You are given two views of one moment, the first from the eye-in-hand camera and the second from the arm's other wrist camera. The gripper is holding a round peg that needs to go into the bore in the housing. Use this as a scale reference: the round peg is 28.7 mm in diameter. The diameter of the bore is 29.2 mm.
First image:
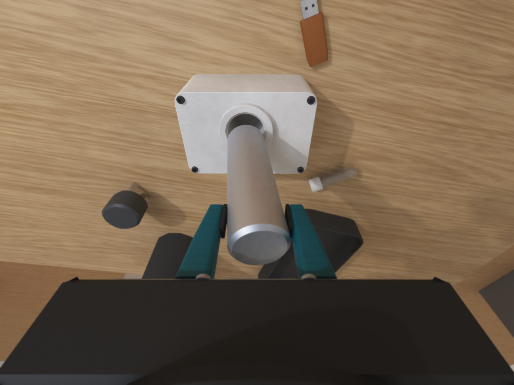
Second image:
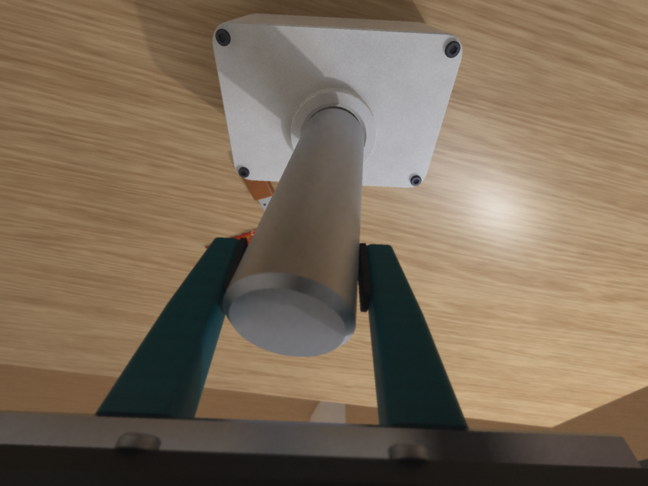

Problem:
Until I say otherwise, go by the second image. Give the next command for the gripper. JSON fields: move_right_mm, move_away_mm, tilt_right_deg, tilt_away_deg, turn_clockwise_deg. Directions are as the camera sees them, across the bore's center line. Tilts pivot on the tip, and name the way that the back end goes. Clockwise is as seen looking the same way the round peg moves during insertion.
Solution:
{"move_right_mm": -0.3, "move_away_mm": 3.0, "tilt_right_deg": 6, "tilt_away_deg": 0, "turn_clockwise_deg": 0}
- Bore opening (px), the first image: [246, 132]
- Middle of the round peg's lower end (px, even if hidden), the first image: [245, 141]
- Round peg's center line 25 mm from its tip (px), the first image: [247, 157]
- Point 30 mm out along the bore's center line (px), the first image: [244, 151]
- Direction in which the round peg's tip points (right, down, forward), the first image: [-0.10, -0.64, 0.76]
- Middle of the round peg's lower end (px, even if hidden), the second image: [333, 139]
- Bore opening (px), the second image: [333, 138]
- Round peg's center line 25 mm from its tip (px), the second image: [327, 162]
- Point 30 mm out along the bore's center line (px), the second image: [333, 165]
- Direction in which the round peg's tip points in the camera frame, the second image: [0.12, -0.65, 0.75]
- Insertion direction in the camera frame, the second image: [0.02, -0.66, 0.75]
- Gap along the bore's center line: 0.0089 m
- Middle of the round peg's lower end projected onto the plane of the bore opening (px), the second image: [333, 132]
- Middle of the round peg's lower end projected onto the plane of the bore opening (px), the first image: [246, 136]
